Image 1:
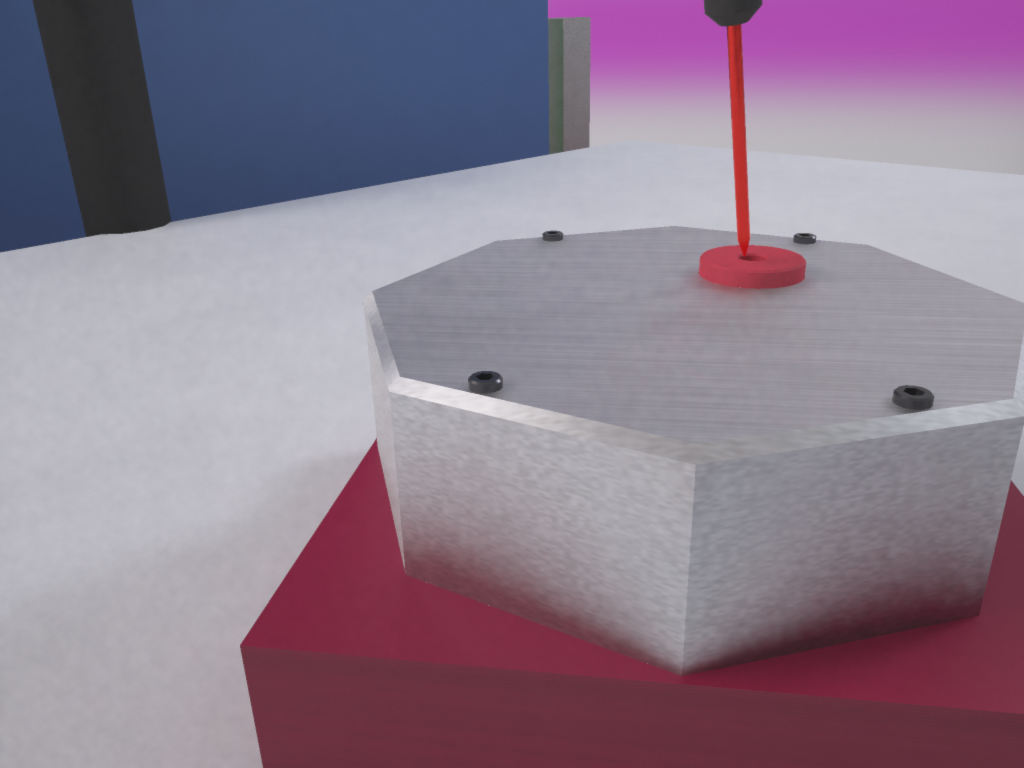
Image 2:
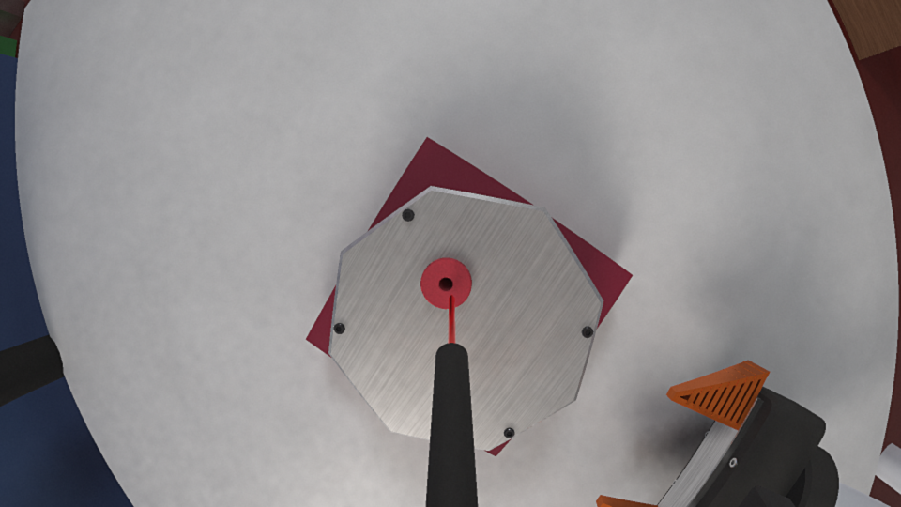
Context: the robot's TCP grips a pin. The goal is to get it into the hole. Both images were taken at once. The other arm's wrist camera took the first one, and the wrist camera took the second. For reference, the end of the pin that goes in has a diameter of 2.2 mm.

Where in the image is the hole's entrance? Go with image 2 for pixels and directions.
(445, 284)
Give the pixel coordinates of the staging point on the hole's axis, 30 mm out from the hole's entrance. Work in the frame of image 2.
(437, 303)
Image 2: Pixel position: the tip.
(451, 294)
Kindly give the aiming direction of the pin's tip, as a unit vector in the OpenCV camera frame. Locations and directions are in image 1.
[0.18, 0.84, 0.51]
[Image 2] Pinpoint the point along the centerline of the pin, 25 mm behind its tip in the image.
(451, 328)
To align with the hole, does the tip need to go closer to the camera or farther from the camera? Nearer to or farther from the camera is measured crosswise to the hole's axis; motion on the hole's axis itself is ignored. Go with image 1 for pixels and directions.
Farther
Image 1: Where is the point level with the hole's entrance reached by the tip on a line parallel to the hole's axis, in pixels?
(744, 262)
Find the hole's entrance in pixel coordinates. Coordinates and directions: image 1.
(752, 256)
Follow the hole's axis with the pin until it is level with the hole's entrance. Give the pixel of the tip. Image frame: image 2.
(452, 294)
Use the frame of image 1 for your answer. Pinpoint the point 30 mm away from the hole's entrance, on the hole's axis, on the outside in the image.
(768, 78)
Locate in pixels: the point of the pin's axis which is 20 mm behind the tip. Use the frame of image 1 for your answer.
(739, 142)
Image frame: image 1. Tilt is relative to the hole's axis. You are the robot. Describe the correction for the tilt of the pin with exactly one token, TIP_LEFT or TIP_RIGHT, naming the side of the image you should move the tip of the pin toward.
TIP_LEFT
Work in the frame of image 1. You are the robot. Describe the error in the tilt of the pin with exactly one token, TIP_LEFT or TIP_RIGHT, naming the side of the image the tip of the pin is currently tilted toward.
TIP_RIGHT
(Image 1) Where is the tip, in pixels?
(744, 256)
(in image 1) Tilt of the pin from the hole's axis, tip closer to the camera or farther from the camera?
Farther
